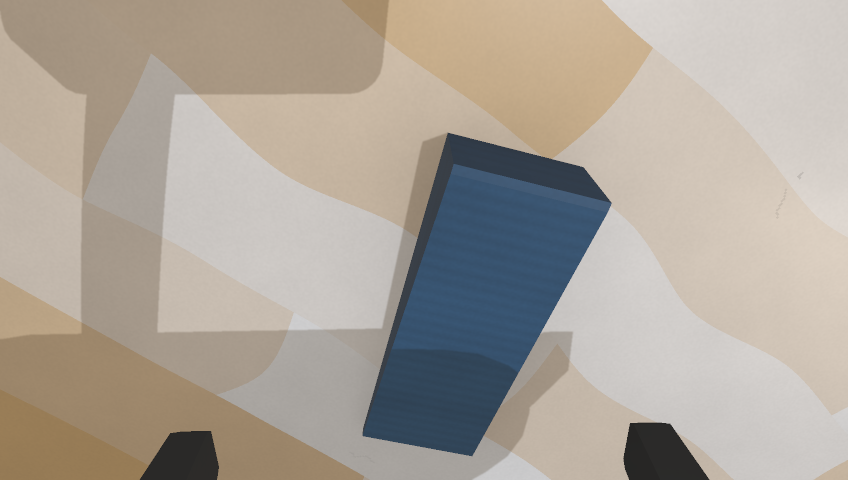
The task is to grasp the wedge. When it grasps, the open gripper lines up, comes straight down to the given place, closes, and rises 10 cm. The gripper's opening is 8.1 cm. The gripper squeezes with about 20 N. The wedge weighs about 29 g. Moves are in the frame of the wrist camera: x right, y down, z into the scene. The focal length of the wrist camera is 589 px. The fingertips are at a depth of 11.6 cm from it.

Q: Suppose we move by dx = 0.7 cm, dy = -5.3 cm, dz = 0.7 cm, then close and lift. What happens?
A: It's held firmly, and lifts cleanly.

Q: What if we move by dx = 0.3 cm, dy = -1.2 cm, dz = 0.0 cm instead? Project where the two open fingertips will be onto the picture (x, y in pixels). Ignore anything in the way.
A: [231, 388] and [643, 380]

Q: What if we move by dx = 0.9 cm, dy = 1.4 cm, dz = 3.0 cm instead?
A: [292, 462] and [619, 456]

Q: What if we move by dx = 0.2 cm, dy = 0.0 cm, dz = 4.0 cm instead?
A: [275, 395] and [581, 389]

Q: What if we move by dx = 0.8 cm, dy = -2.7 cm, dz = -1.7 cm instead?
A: [225, 322] and [707, 314]
